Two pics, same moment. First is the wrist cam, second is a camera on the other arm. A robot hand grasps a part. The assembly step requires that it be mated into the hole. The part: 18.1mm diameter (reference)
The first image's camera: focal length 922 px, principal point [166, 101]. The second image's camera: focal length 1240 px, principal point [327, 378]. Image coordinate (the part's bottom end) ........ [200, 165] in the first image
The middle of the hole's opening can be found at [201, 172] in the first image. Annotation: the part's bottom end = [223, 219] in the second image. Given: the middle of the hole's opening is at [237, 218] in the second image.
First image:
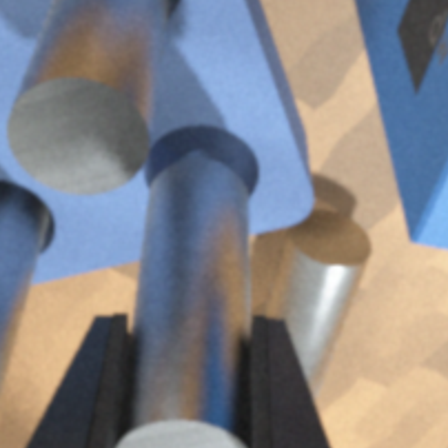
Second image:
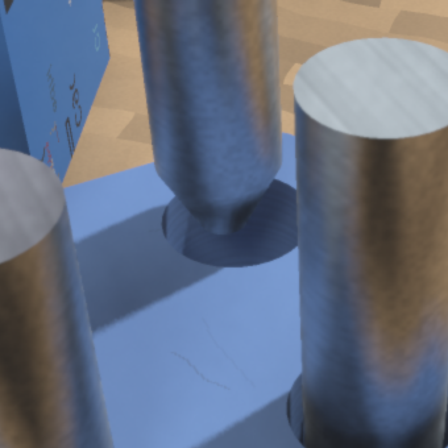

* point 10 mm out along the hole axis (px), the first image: [199, 206]
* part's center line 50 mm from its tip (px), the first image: [188, 373]
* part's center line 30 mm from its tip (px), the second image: [208, 36]
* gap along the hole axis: 0.1 mm
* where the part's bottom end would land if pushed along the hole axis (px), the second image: [223, 220]
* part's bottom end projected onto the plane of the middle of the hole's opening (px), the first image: [200, 164]

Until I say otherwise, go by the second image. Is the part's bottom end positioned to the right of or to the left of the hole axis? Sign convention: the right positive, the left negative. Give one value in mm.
-1.9

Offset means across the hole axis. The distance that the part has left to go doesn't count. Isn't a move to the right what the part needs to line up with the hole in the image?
Yes

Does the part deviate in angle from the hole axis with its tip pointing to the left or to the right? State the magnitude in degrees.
0.0 degrees
